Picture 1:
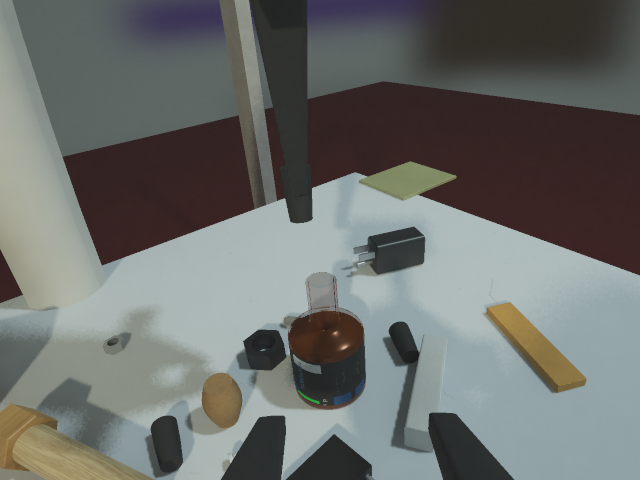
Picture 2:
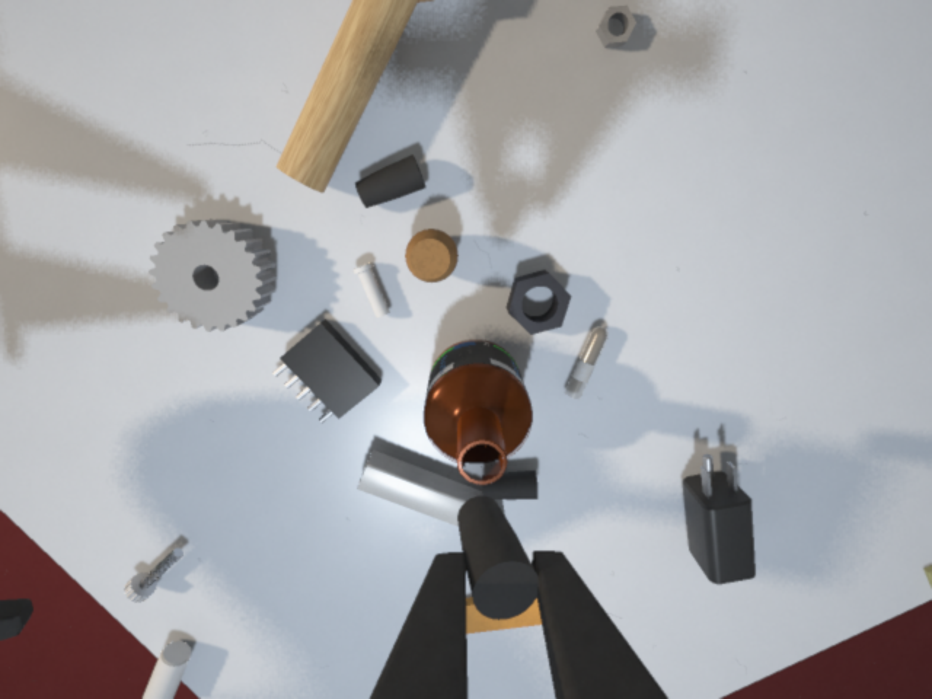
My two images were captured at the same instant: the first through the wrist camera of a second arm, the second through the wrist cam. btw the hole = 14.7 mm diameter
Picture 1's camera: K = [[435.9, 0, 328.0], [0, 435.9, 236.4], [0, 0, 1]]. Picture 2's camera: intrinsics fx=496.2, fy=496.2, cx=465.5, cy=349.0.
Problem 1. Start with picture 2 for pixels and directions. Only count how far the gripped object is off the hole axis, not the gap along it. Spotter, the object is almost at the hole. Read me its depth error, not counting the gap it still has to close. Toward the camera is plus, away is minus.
+7 mm

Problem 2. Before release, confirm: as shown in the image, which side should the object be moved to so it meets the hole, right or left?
Right

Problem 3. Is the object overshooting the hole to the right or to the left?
left

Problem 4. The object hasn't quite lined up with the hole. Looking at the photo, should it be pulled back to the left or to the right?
It should be pulled back to the right.

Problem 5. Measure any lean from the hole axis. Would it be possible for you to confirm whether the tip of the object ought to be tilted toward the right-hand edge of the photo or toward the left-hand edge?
It ought to be tilted toward the right-hand edge.

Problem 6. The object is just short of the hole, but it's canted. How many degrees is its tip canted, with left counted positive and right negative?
+10°

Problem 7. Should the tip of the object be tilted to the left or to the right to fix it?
The tip should be tilted to the right.
